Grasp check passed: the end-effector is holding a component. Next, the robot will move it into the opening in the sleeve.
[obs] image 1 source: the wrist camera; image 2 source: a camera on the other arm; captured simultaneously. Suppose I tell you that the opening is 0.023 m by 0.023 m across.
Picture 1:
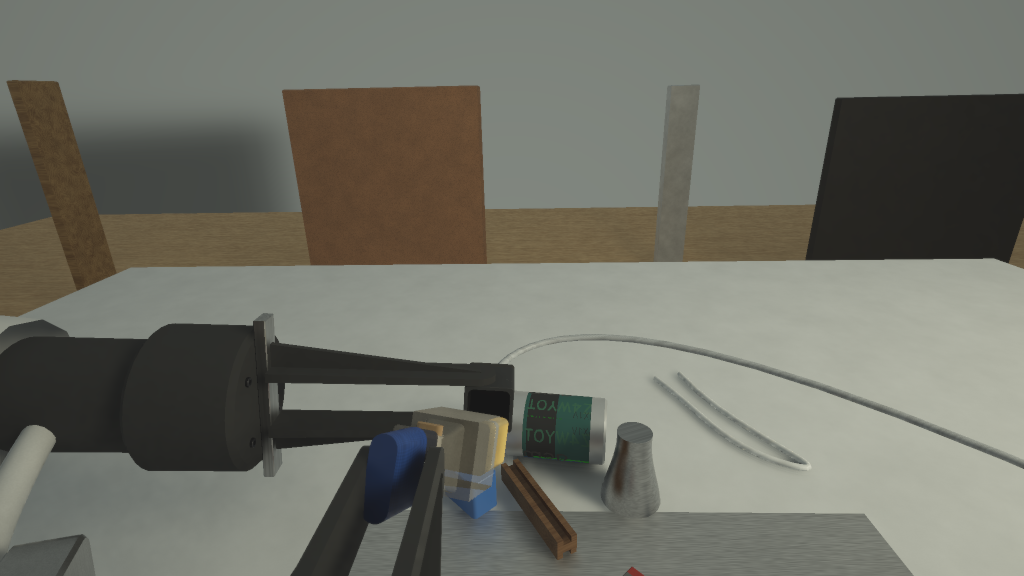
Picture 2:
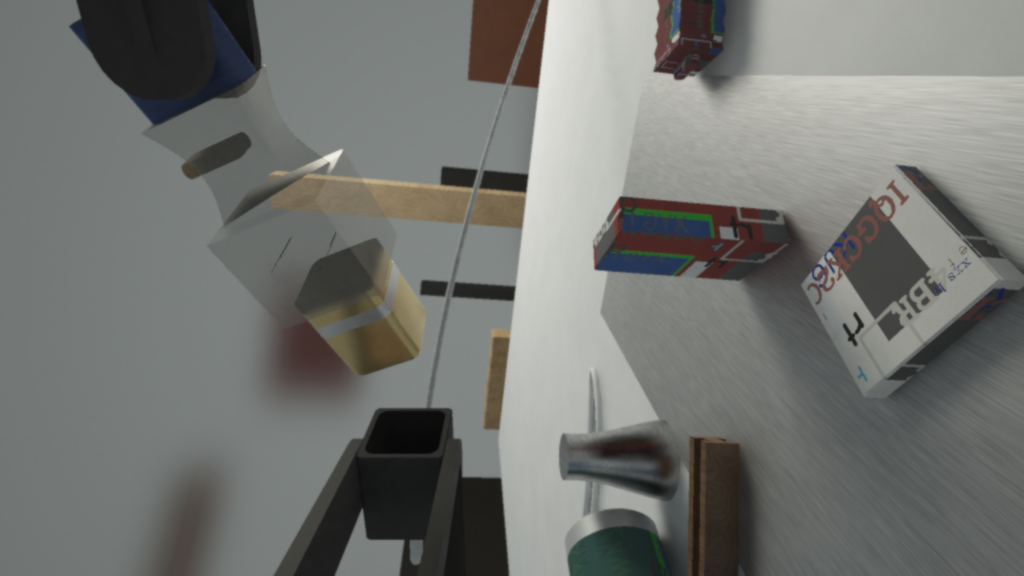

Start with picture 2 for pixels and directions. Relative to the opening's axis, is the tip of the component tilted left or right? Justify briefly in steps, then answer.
Tip at (393, 342)
50 mm back along its center line: (290, 209)
If it were straight, that would be at (377, 176)
The difference has a component of 87.8 px left
At about 4.06 px/mm, that's 87.8 / 4.06 = 21.6 mm
Its back end leans asin(21.6 / 50) = 26° that way, so its tip points right
So: right
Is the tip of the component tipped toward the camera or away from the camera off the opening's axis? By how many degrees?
12° away
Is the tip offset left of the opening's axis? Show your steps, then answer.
Tip at (393, 342), opening at (407, 430)
Gap along the axis ≈ 32.0 mm
Pushed straight in, it lands at (401, 430)
Its miss has a component of 6.2 px left
Scale that way ≈ 3.16 px/mm
Offset = 6.2 / 3.16 = 2.0 mm
So: yes
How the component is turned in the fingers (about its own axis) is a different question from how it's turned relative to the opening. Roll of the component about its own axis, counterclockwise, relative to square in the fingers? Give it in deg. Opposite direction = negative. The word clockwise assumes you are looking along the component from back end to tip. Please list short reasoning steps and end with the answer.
Across its tip, its midline runs from (363, 352) to (423, 332)
Square in the fingers, that would run from (362, 355) to (423, 329)
So it's rolled about 7° clockwise
So: -7
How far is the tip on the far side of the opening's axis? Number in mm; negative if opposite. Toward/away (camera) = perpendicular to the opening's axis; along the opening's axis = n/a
0.5
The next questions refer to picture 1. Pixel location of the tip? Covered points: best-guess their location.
(485, 437)
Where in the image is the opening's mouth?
(488, 409)
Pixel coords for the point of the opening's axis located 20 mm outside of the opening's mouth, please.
(486, 428)
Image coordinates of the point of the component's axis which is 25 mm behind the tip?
(467, 444)
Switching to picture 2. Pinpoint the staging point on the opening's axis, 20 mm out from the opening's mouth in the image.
(402, 377)
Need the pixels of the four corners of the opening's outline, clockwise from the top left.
(380, 410), (446, 410), (437, 453), (362, 453)
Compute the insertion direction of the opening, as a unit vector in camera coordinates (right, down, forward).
[0.00, 0.94, 0.35]
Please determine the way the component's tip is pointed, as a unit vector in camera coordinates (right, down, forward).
[0.37, 0.72, 0.58]
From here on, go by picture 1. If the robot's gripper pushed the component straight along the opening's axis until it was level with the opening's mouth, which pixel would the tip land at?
(488, 406)
